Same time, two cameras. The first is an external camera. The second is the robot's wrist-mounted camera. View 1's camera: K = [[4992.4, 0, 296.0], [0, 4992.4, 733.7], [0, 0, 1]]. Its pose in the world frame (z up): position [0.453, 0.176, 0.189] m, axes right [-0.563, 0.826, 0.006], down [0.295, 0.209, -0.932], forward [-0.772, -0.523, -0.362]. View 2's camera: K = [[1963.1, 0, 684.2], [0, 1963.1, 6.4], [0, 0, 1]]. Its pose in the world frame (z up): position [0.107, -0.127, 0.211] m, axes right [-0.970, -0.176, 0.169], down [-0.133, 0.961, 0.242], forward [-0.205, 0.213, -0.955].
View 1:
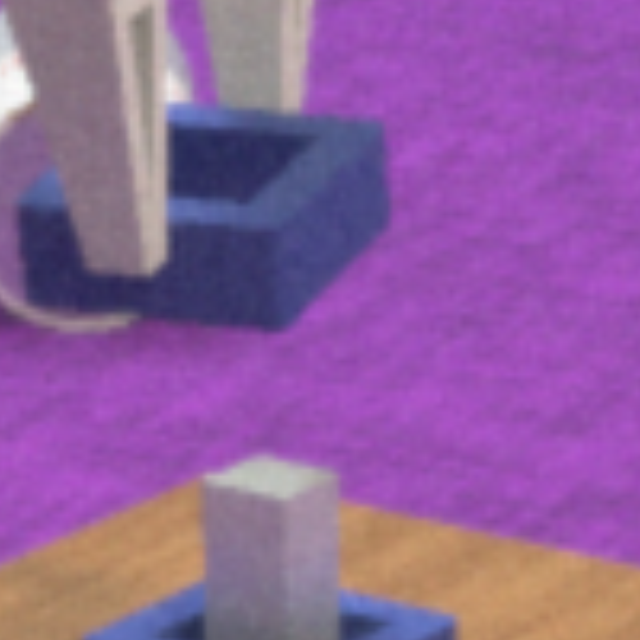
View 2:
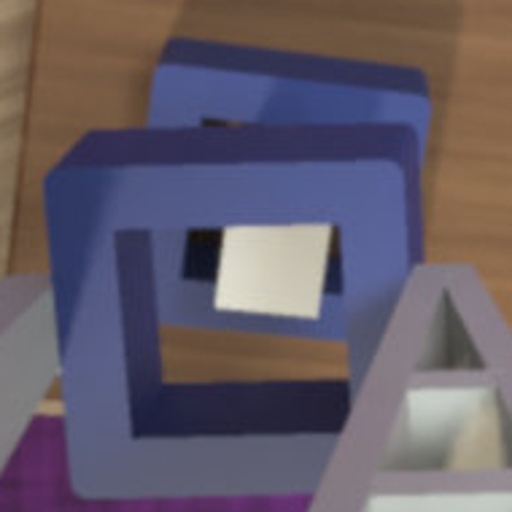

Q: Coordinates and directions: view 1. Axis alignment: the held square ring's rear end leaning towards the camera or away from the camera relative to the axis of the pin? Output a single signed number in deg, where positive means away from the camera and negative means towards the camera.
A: -7
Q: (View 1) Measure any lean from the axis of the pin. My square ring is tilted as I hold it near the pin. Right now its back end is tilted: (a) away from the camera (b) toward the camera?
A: b
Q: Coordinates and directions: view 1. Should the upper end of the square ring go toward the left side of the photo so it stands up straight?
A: No
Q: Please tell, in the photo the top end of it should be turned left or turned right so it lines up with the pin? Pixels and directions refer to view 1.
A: right
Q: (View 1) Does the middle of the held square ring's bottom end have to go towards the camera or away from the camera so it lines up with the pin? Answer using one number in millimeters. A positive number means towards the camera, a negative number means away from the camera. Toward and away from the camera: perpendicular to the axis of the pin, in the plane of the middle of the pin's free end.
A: +2.4
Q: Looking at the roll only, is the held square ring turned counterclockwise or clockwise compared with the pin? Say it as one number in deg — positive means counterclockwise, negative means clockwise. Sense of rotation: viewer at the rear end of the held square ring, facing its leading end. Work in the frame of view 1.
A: +11
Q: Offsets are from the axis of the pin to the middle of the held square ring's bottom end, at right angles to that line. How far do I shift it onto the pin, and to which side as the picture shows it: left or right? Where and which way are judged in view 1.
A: 5.5 mm to the right
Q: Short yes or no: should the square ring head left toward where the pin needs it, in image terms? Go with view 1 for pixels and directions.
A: No
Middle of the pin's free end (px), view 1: (271, 477)
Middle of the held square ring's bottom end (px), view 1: (210, 264)
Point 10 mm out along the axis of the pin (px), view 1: (272, 369)
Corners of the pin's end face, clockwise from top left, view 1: (203, 480), (259, 455), (339, 473), (284, 498)
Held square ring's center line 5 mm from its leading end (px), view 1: (205, 212)
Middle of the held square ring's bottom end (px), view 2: (260, 283)
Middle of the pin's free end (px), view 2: (272, 265)
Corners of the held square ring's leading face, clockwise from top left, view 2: (79, 128), (417, 120), (433, 432), (107, 440)
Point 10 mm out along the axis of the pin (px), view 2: (269, 310)
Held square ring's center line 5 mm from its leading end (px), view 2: (247, 308)
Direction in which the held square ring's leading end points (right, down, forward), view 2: [-0.02, -0.23, 0.97]
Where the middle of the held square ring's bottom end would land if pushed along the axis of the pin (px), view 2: (268, 200)
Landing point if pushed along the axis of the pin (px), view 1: (210, 468)
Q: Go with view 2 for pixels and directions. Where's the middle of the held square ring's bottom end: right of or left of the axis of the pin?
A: Left
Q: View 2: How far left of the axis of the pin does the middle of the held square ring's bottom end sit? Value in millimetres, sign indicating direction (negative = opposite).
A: +0.9
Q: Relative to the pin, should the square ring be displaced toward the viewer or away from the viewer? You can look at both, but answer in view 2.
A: Away from the viewer
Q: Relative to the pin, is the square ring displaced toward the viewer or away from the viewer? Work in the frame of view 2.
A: Toward the viewer
